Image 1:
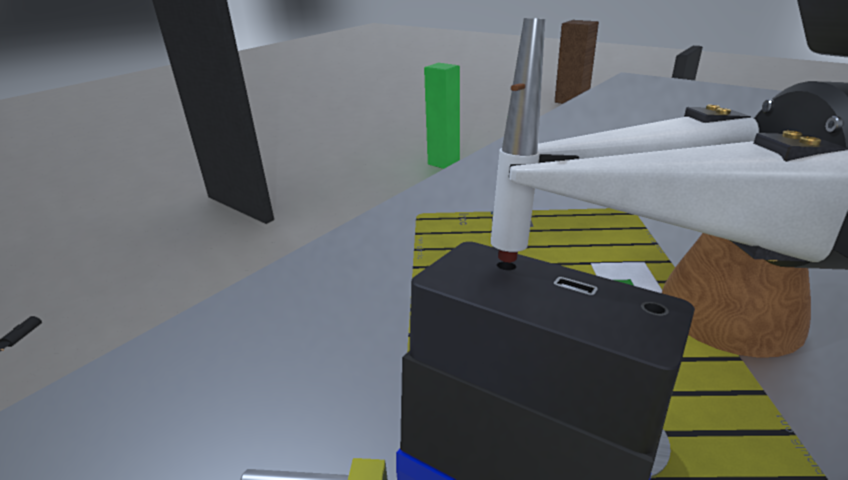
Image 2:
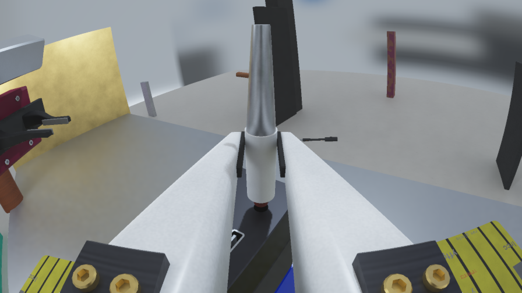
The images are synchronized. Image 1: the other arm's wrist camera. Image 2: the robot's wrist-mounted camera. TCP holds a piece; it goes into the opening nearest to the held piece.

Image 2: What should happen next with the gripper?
It's lined up and straight, so slide it straight in.
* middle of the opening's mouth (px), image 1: (506, 265)
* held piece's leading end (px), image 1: (507, 258)
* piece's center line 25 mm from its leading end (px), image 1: (514, 196)
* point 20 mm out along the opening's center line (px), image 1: (511, 217)
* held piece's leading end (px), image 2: (261, 202)
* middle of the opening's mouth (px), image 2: (261, 206)
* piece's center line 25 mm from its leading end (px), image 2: (261, 162)
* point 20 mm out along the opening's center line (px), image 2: (261, 177)
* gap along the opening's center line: 3.3 mm
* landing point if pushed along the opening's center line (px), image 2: (261, 206)
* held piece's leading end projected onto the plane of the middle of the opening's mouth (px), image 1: (506, 265)
